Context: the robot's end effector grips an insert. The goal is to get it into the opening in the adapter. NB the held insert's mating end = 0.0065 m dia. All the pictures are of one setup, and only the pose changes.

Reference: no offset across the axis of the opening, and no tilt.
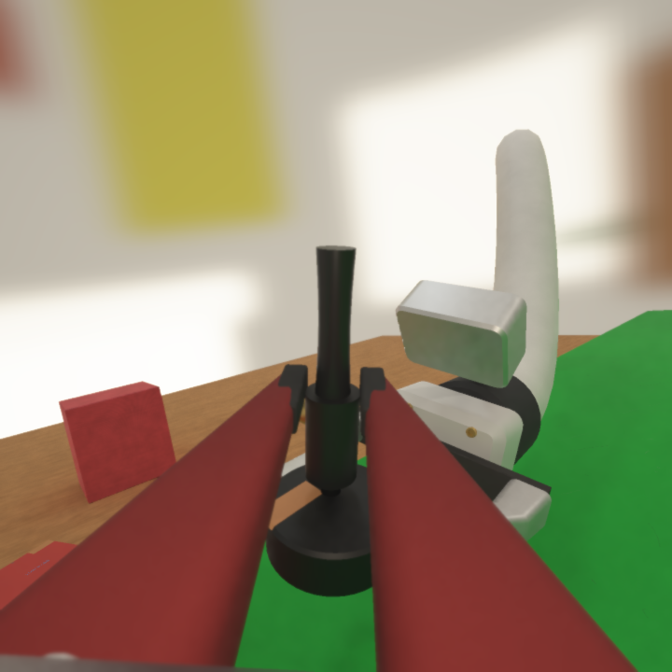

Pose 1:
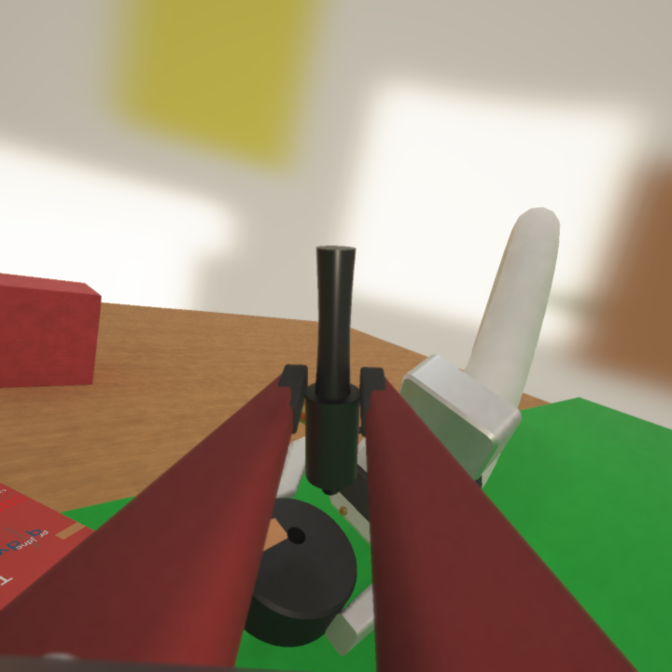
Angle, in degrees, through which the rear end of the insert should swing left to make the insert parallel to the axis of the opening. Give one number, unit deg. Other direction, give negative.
-21
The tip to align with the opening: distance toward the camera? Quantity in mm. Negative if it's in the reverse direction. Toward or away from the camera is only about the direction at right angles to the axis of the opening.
4.4
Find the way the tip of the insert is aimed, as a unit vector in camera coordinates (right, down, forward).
[-0.03, 0.94, 0.34]

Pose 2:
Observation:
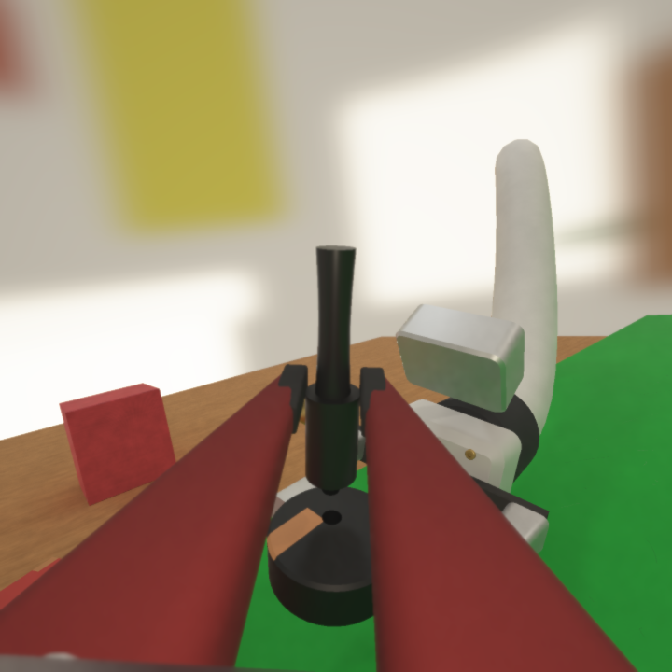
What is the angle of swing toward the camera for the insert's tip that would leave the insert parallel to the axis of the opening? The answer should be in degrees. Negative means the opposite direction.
0
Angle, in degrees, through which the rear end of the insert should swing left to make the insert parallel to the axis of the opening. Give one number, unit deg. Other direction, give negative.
0
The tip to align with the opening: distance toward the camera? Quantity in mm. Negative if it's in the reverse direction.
1.3
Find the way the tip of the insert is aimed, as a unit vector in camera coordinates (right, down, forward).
[-0.03, 0.94, 0.34]

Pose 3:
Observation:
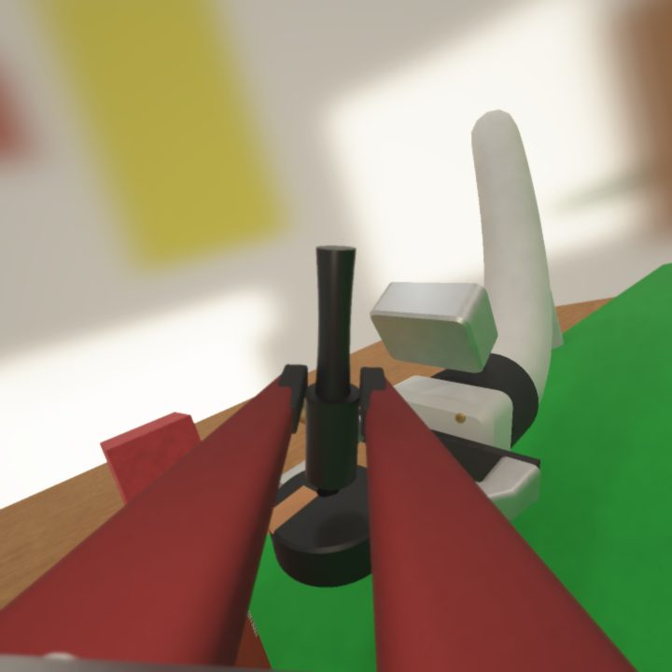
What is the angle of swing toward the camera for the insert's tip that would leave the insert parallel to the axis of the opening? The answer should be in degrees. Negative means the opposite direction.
2
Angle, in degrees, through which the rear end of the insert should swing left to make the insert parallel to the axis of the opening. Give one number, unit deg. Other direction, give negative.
9
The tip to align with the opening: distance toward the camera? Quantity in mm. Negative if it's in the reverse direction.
-10.3
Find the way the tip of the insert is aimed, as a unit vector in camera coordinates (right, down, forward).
[-0.03, 0.94, 0.34]

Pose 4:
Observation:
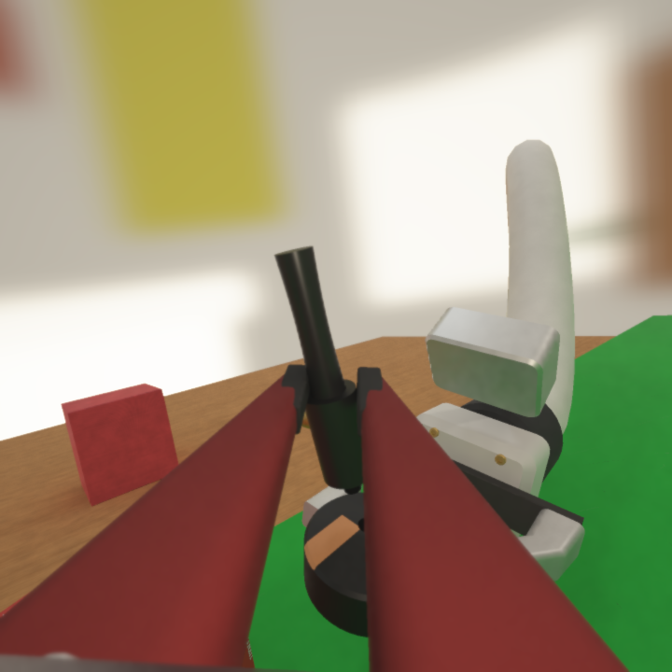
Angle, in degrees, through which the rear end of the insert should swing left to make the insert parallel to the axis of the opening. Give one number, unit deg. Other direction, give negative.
-14
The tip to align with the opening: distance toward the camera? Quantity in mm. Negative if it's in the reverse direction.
3.0
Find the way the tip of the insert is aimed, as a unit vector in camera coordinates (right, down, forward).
[0.21, 0.93, 0.31]

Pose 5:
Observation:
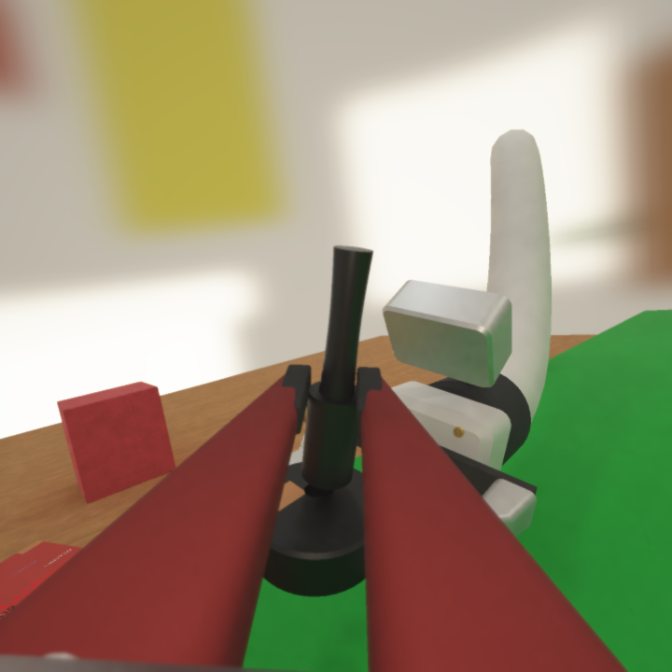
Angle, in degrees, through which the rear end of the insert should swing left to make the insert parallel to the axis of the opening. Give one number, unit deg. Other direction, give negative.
5
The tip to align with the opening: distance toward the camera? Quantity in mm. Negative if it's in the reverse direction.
-0.2
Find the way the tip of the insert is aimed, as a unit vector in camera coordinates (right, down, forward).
[-0.11, 0.94, 0.34]

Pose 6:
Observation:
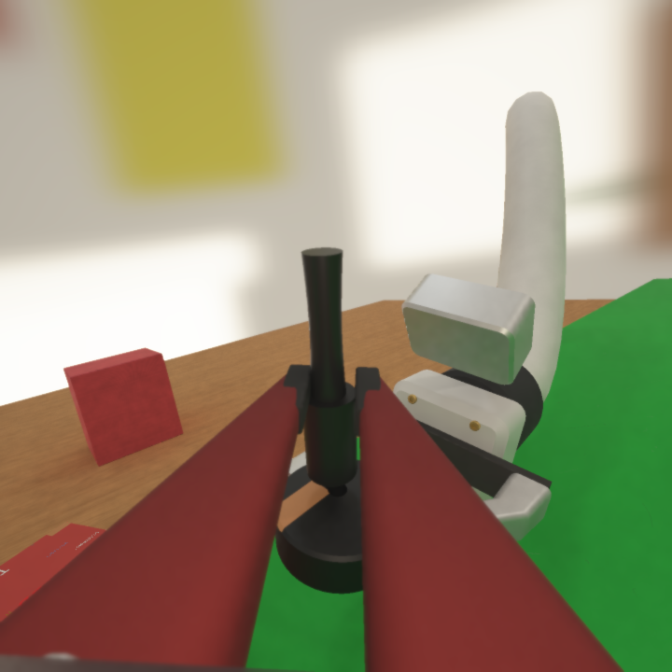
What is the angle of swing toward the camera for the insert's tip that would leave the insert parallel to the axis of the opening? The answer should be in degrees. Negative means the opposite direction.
0
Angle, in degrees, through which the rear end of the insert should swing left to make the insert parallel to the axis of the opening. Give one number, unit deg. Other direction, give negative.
-3
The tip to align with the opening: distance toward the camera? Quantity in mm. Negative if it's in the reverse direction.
0.2
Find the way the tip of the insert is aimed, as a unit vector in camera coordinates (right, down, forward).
[0.03, 0.91, 0.42]

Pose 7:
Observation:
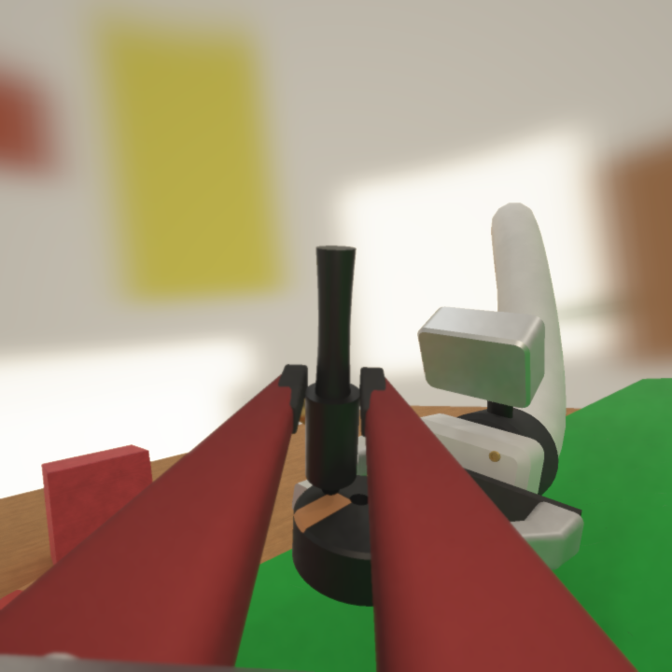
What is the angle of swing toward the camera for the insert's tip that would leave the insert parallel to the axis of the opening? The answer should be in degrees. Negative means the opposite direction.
10
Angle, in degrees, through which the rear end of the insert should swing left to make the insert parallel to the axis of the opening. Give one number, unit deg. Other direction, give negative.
-1
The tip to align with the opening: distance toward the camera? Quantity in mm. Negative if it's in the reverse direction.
3.7
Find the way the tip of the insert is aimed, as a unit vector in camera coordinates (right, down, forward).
[-0.03, 0.94, 0.34]
